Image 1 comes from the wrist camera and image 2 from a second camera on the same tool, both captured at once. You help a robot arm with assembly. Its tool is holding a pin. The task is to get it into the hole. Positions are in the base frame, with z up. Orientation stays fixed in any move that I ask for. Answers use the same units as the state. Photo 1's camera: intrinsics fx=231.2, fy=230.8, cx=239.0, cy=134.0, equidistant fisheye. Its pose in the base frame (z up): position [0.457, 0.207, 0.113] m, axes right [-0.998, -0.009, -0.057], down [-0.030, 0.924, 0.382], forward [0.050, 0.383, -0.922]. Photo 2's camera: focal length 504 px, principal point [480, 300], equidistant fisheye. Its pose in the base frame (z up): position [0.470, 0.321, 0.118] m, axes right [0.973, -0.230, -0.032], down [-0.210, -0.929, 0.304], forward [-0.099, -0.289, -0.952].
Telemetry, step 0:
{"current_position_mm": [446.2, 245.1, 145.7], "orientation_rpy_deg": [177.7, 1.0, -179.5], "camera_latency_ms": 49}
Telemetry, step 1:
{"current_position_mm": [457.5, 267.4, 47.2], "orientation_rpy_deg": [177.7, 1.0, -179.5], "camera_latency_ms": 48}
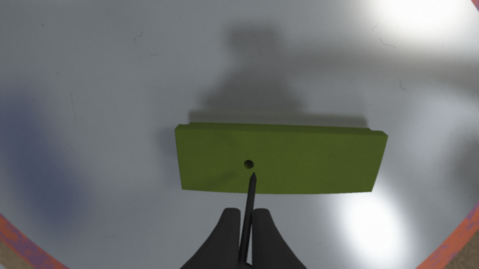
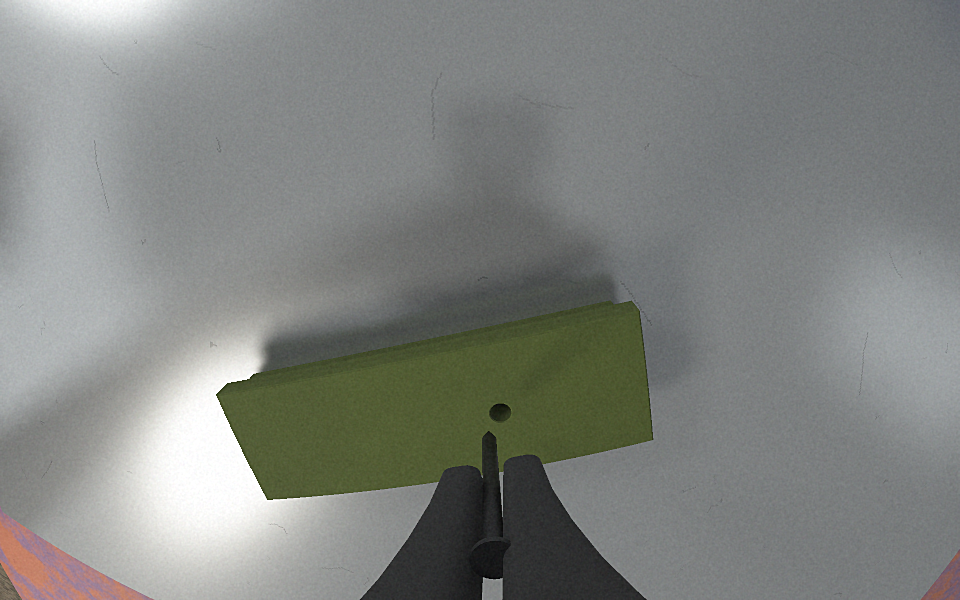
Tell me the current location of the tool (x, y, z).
[457.5, 267.4, 47.2]

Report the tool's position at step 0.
[446.2, 245.1, 145.7]

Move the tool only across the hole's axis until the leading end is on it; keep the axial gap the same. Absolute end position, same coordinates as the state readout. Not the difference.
[460.3, 267.6, 47.2]

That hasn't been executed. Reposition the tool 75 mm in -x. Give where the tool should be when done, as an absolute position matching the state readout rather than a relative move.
[382.5, 267.4, 47.2]
